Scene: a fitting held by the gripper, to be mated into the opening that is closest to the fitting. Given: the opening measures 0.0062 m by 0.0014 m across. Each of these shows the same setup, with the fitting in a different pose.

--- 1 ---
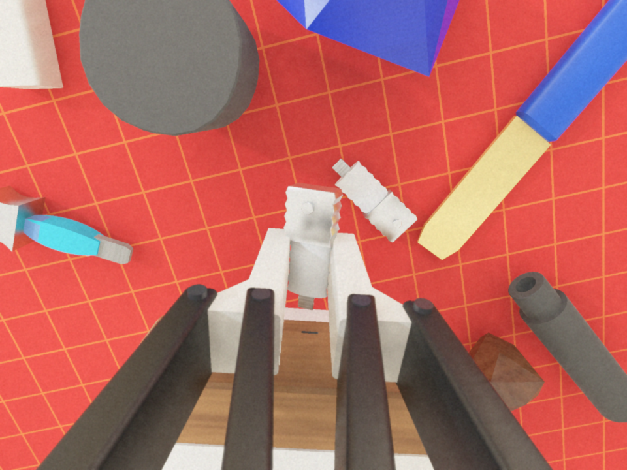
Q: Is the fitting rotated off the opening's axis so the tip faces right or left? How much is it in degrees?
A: 0°

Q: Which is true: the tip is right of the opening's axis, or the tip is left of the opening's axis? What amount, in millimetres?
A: Left, 2.1 mm

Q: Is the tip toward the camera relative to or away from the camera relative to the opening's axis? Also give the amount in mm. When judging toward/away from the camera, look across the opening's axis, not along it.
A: Away, 2.4 mm

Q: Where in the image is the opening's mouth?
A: [309, 332]

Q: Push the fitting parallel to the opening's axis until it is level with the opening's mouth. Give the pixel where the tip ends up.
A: [304, 328]

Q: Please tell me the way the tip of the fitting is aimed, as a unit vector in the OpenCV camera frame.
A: [-0.08, 0.95, 0.30]

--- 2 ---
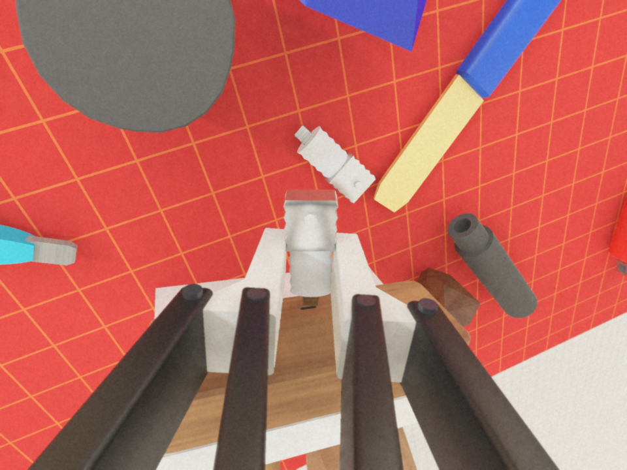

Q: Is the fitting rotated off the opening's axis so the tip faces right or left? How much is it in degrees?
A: Right, 4°

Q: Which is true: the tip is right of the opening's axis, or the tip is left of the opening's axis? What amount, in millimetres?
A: Right, 0.7 mm

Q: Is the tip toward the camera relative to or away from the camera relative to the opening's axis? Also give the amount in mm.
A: Toward, 1.9 mm

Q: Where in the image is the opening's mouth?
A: [308, 307]

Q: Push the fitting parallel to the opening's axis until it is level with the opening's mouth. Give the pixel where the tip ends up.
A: [310, 311]

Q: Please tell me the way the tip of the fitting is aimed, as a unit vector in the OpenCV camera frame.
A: [-0.01, 0.88, 0.48]

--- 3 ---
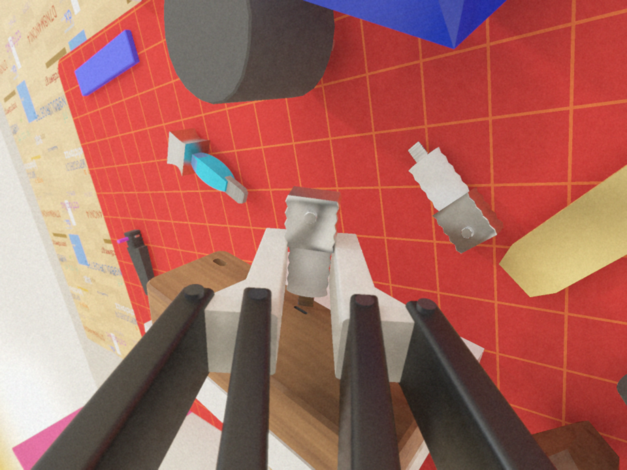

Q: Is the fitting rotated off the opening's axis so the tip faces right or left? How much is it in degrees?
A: 0°

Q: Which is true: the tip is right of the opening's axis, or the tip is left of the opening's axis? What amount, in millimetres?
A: Right, 1.7 mm

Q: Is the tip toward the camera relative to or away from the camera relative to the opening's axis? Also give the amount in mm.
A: Away, 1.3 mm

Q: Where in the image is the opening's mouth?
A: [300, 310]

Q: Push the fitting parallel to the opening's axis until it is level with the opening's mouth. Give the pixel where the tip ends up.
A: [305, 308]

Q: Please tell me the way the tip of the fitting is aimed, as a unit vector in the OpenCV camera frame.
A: [-0.08, 0.89, 0.45]

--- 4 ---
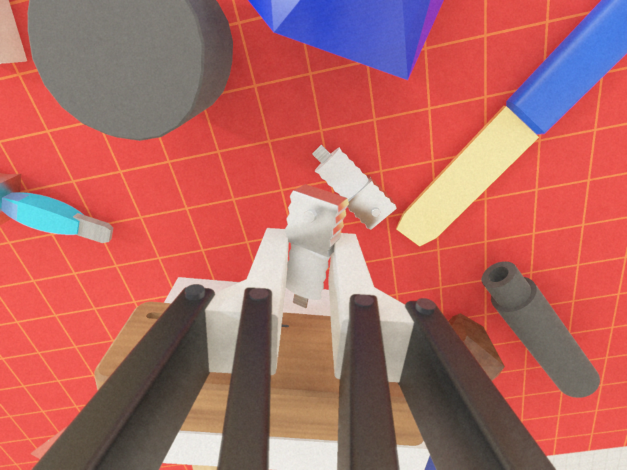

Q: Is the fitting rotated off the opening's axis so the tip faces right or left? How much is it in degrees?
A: Left, 4°

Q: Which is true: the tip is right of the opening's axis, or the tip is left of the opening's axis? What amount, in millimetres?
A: Right, 6.2 mm

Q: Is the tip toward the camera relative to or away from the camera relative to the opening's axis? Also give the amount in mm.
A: Away, 0.5 mm

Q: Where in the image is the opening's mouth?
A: [280, 325]

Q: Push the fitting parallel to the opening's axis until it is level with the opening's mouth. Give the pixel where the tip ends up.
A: [297, 326]

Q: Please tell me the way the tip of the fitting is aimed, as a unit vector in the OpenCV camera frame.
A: [-0.17, 0.88, 0.45]

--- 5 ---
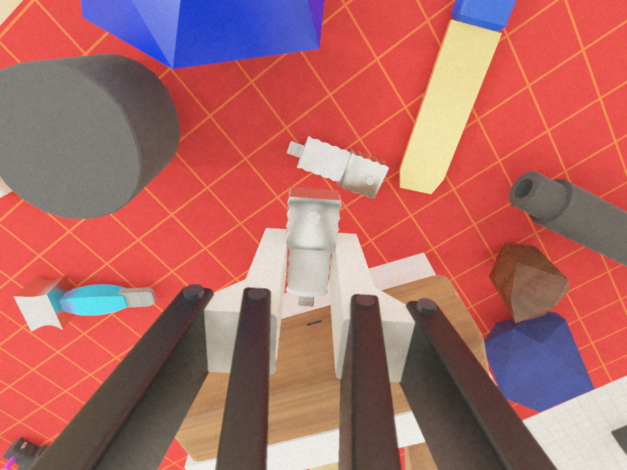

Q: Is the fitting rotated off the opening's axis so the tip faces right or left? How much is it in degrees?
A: Left, 22°

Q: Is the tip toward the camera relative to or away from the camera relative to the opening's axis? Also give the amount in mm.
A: Toward, 1.9 mm

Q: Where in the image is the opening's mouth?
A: [314, 322]

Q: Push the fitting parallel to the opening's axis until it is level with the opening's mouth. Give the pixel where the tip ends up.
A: [314, 326]

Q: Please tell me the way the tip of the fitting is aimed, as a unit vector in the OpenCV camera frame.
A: [-0.08, 0.89, 0.45]

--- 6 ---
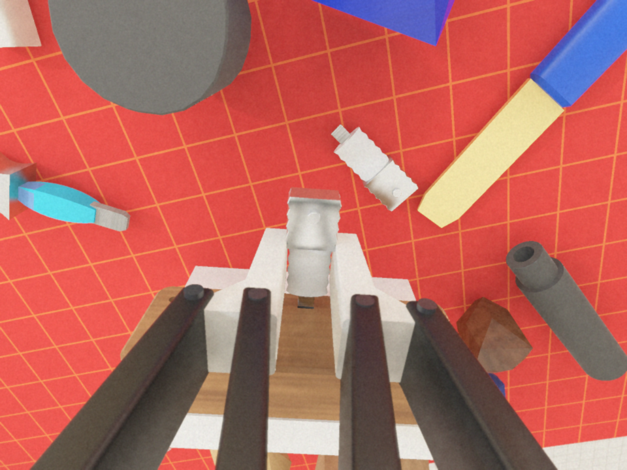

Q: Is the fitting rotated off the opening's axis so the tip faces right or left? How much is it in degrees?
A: 0°

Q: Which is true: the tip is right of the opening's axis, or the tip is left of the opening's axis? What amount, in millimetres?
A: 0.0 mm

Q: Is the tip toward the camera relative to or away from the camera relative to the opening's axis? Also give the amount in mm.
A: 0.0 mm

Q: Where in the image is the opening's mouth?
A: [305, 307]

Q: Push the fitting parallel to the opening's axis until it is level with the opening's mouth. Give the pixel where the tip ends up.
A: [305, 307]

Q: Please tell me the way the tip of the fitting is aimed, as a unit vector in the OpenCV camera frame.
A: [-0.08, 0.89, 0.45]

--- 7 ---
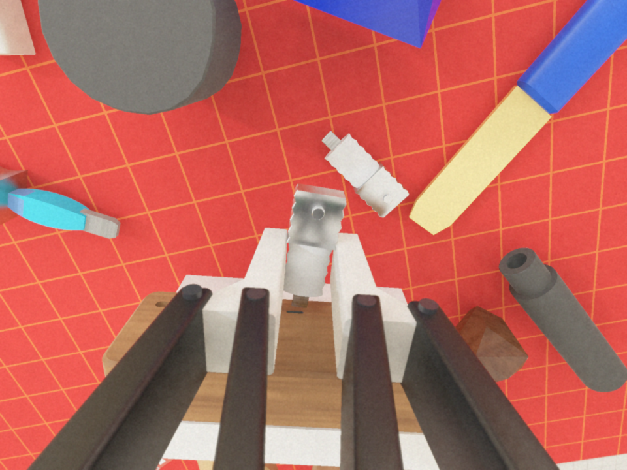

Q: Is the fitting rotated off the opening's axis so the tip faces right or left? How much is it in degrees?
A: Left, 6°

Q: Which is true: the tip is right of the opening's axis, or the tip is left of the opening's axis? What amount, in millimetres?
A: Right, 1.4 mm

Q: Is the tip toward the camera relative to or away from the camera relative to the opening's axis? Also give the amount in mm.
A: Away, 1.0 mm

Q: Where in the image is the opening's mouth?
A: [294, 312]

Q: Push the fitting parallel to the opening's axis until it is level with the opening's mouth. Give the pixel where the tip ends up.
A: [298, 310]

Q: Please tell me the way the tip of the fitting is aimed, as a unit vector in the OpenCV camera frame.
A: [-0.17, 0.92, 0.36]

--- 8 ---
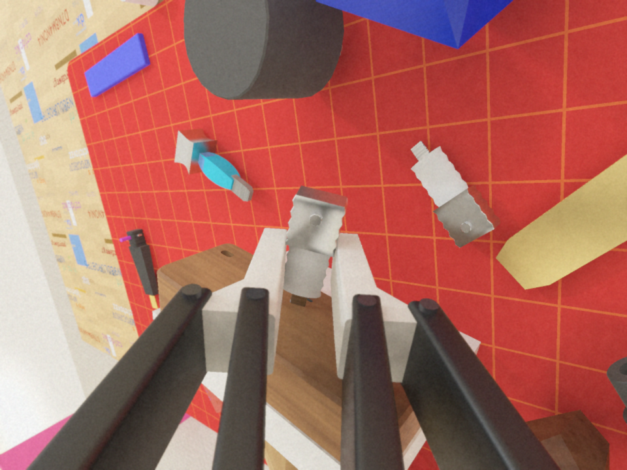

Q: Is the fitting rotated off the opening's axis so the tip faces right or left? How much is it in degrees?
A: Left, 6°

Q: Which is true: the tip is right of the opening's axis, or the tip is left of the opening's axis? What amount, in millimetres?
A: Left, 2.9 mm

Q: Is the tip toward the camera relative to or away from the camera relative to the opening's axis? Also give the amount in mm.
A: Toward, 4.9 mm

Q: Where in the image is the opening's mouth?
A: [306, 298]

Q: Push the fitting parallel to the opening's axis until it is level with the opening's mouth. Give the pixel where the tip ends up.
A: [297, 305]

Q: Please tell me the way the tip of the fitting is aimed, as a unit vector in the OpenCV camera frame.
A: [-0.20, 0.86, 0.47]
